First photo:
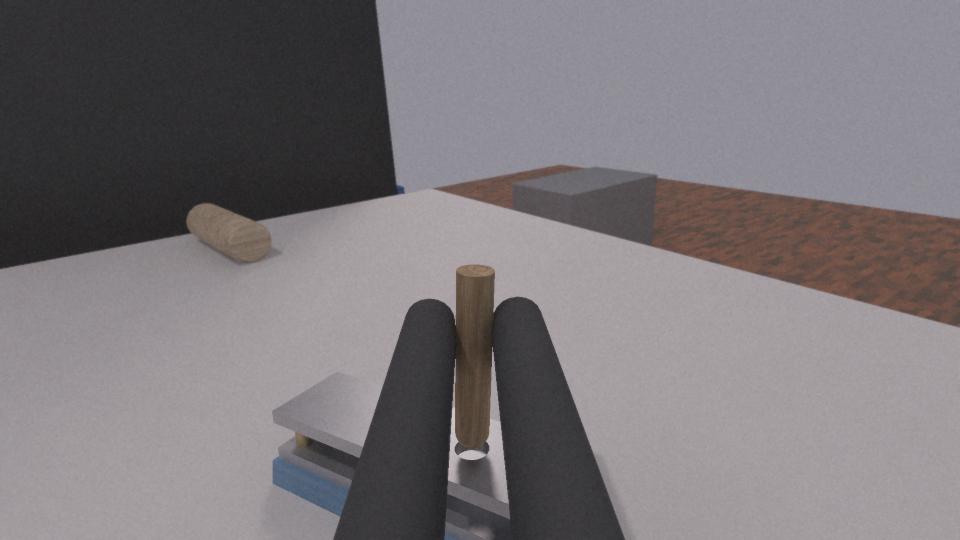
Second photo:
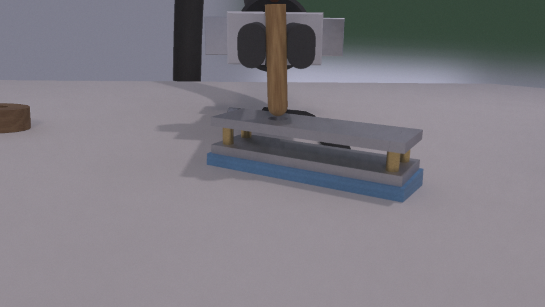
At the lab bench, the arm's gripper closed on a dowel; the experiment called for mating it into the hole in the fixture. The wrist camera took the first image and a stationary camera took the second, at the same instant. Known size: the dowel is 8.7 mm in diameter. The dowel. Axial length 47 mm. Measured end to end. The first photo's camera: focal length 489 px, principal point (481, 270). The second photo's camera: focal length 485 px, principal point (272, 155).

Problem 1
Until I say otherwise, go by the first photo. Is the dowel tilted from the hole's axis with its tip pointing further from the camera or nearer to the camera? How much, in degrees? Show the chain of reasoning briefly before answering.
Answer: Tip at (471, 444)
30 mm back along its center line: (474, 338)
If it were straight, that would be at (469, 337)
The difference has a component of 1.1 px nearer to the camera
At about 1.82 px/mm, that's 1.1 / 1.82 = 0.6 mm
Its rear end leans asin(0.6 / 30) = 1° that way, so its tip points further from the camera
=> 1° further
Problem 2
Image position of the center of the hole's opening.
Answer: (472, 448)
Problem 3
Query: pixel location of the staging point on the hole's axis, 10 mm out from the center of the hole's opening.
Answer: (471, 414)
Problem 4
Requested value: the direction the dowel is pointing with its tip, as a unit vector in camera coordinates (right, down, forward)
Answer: [-0.02, 0.95, 0.32]
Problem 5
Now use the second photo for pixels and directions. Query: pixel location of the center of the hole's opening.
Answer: (277, 118)
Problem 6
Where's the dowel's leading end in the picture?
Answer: (277, 115)
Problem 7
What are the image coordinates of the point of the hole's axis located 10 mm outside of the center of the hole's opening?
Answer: (278, 95)
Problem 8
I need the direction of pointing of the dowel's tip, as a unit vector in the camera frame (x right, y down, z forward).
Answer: [0.03, 0.97, 0.25]
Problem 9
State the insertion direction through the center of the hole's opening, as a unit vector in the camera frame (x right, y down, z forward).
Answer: [-0.01, 0.96, 0.27]
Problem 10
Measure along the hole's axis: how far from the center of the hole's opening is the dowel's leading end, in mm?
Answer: 1.1 mm
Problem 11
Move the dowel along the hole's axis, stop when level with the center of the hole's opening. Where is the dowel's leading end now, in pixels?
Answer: (277, 118)
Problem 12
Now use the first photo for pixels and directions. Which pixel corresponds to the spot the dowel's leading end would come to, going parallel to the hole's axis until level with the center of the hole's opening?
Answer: (472, 448)
